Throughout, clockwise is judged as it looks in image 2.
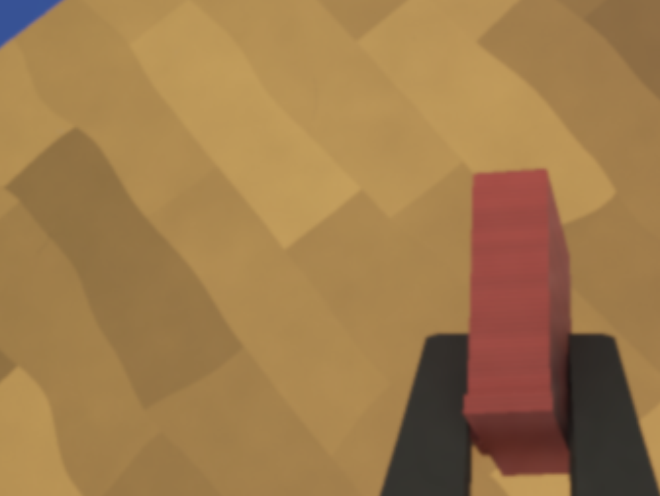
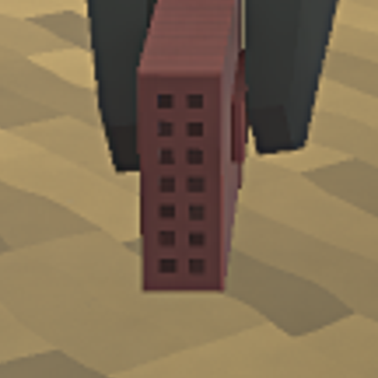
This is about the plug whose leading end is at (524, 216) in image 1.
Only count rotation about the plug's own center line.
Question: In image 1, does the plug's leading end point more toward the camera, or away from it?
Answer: Away
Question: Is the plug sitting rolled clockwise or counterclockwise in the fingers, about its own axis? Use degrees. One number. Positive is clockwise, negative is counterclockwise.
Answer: +8
